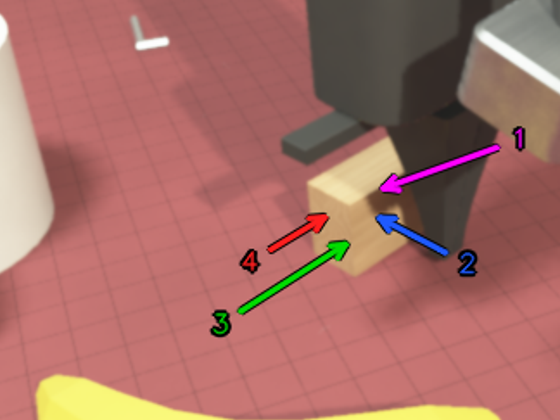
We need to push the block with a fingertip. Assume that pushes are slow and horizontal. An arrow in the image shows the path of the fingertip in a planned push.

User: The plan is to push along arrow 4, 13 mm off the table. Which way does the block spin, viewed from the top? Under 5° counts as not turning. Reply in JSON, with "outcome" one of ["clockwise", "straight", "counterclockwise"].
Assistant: {"outcome": "clockwise"}
